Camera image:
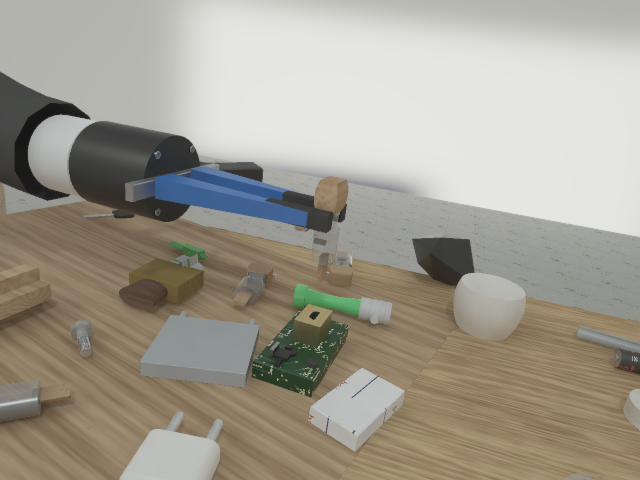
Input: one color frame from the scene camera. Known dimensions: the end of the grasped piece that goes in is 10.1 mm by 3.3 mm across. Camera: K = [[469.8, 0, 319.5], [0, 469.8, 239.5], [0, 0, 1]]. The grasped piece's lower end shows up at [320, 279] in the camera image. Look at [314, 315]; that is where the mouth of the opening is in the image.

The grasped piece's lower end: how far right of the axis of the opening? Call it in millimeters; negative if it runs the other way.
+1.0

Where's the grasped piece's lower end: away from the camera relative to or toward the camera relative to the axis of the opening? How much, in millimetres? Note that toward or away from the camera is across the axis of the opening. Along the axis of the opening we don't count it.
away, 4.0 mm

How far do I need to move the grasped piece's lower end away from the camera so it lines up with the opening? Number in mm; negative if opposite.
-4.0

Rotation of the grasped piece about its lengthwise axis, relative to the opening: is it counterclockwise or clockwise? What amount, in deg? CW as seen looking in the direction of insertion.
Unclear from this view: somewhere between 6 deg clockwise and 23 deg counterclockwise. I'd look again from closer, or from another side.

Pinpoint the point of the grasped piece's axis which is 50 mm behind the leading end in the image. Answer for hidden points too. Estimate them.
[330, 200]

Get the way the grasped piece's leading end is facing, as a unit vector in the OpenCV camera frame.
[-0.12, 0.93, 0.34]

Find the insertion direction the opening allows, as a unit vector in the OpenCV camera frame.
[-0.12, 0.93, 0.34]

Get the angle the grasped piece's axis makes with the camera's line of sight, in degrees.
66 deg

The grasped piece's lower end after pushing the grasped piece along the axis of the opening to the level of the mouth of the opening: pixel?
[316, 312]
